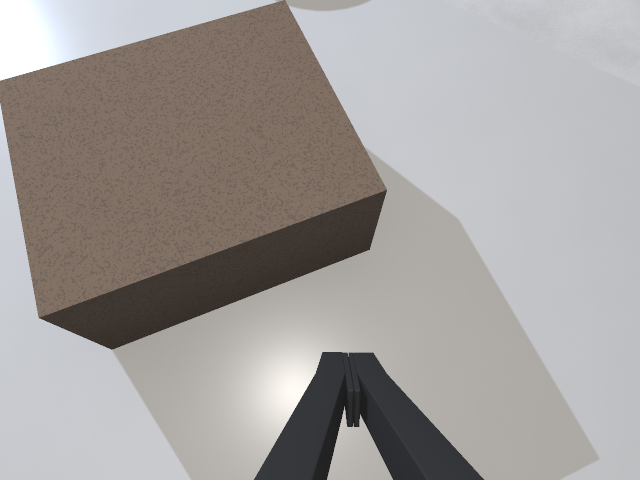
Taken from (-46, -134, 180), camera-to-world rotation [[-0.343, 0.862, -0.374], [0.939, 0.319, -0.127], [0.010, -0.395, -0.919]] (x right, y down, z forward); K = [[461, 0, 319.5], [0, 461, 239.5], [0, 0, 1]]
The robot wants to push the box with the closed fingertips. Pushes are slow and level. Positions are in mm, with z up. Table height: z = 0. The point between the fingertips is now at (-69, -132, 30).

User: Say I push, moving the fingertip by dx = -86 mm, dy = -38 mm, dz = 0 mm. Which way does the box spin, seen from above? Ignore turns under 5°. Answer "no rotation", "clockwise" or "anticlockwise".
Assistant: anticlockwise

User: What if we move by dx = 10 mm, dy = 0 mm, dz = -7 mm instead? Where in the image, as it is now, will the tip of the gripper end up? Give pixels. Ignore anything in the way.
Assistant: (336, 401)
